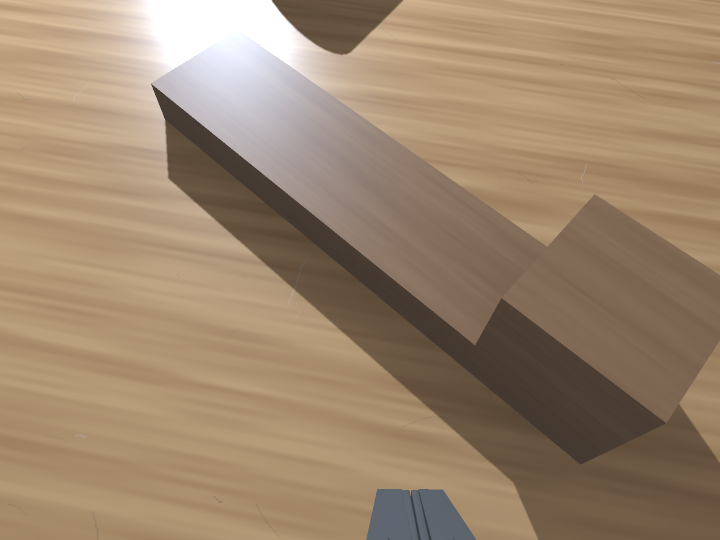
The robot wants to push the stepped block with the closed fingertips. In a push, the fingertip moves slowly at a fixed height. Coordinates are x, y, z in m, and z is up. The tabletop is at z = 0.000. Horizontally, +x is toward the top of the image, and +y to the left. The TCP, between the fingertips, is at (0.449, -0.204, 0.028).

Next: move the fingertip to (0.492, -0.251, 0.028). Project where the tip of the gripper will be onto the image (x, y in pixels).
(638, 297)

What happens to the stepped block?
It slides, and turns counterclockwise by about 20° (seen from above).
